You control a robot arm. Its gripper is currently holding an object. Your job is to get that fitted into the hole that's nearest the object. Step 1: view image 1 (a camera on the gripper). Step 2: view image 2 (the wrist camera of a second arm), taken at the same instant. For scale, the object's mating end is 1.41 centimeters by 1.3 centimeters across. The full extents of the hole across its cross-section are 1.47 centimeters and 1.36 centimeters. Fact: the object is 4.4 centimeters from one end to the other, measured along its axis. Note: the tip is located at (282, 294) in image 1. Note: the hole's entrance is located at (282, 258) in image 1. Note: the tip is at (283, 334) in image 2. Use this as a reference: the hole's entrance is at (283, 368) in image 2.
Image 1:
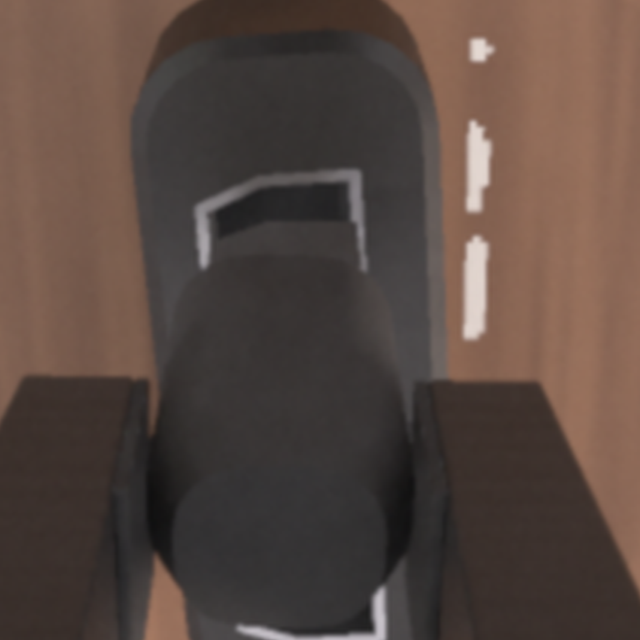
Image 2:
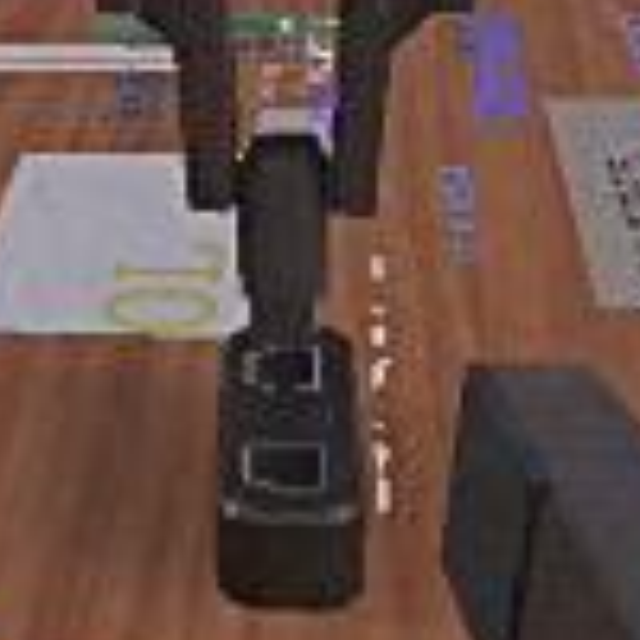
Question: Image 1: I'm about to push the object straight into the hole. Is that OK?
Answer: Not yet. Turn the object 5 deg counterclockwise, as seen from its tail end. Then guide it straight in.
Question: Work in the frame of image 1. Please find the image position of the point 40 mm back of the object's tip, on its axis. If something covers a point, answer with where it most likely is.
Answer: (279, 521)
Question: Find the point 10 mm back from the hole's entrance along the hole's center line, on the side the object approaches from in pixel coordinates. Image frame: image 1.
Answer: (282, 298)
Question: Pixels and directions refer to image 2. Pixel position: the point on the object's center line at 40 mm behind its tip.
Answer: (284, 159)
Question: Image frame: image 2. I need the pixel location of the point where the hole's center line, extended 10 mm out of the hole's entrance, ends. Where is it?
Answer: (283, 327)
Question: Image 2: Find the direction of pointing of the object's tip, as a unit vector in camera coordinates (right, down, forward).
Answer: [0.07, 0.87, 0.49]
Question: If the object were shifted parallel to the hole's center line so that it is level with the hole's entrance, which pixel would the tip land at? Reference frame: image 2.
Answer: (283, 368)
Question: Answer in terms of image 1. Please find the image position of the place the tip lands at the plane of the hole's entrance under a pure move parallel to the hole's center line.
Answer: (282, 260)
